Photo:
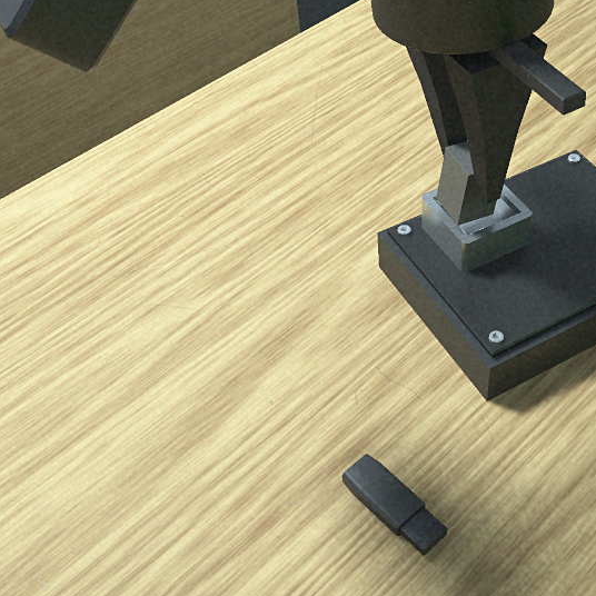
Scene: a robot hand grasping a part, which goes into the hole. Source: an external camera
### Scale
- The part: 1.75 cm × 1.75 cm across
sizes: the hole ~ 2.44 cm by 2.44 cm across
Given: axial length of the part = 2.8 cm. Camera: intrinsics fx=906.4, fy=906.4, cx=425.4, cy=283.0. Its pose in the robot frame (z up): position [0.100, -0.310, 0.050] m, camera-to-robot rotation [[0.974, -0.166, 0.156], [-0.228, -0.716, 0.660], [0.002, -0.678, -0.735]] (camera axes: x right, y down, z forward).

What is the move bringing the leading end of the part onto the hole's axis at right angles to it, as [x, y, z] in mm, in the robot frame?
[6.0, 2.8, 0.0]
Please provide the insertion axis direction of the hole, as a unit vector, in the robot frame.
[0.00, 0.00, -1.00]
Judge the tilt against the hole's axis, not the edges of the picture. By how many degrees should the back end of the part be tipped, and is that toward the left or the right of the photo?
7°, toward the left.
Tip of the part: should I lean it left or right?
Right.
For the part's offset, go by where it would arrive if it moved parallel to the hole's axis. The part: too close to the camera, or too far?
Too close
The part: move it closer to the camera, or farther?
Farther
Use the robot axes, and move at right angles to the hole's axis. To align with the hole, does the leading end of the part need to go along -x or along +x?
+x
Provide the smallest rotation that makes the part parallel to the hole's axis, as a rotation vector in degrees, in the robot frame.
[-3, -7, 0]
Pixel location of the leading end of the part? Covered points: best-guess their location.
(464, 206)
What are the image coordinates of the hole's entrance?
(476, 204)
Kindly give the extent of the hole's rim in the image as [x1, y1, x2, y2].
[436, 178, 517, 232]
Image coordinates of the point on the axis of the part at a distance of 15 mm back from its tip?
(470, 179)
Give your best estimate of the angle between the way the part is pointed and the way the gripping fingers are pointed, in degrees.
12°
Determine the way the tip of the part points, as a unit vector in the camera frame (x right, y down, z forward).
[-0.13, 0.65, 0.75]
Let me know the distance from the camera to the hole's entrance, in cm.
38.3 cm
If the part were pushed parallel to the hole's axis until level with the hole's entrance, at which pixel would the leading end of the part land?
(464, 211)
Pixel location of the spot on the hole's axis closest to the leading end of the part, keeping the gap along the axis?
(476, 199)
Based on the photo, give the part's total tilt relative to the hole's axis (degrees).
7°
